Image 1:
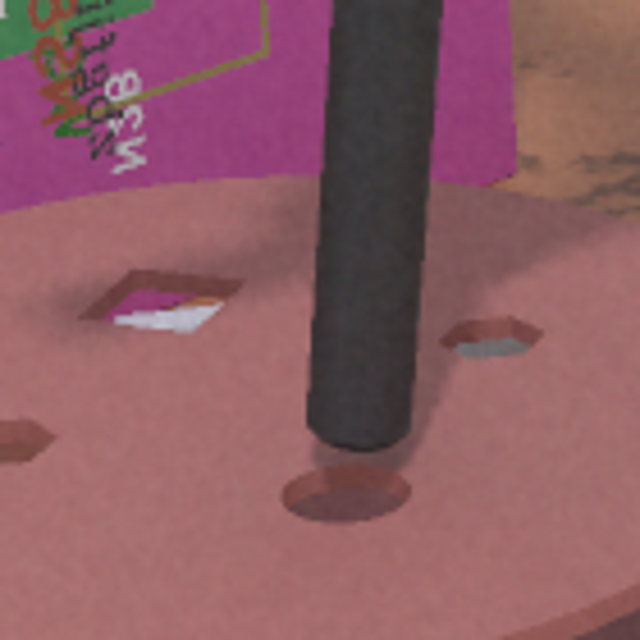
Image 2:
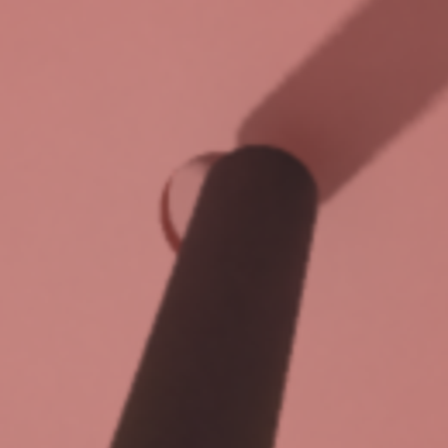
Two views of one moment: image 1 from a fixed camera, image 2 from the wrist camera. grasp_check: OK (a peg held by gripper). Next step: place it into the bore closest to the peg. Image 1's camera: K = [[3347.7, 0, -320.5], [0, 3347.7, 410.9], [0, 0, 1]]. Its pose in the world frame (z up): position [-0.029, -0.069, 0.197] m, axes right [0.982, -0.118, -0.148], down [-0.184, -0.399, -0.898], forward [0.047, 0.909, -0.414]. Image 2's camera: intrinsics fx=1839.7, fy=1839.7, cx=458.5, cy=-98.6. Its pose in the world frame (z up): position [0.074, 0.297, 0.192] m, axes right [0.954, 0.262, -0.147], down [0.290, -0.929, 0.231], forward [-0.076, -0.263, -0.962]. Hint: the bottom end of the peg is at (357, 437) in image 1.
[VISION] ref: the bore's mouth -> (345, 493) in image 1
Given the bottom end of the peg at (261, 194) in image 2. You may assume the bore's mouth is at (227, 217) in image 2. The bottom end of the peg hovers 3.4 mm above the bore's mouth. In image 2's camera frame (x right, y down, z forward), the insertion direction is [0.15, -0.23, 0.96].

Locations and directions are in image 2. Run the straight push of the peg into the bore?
No. Swing the peg's rear end 8 degrees left, pivoting on its tip. Move the peg 4.1 mm left and 3.9 mm down in the image. Then slide it straight in.
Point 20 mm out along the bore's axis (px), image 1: (332, 310)
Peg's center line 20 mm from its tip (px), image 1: (370, 248)
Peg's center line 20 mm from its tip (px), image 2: (234, 296)
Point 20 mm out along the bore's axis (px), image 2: (160, 317)
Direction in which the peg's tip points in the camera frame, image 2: [0.00, -0.24, 0.97]
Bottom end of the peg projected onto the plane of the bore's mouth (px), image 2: (270, 180)
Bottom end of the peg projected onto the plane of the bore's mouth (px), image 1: (359, 467)
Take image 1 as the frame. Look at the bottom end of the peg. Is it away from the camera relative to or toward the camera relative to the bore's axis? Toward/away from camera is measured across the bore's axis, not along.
Away
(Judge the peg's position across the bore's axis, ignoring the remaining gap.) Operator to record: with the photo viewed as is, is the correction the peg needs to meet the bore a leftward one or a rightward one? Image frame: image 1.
Leftward
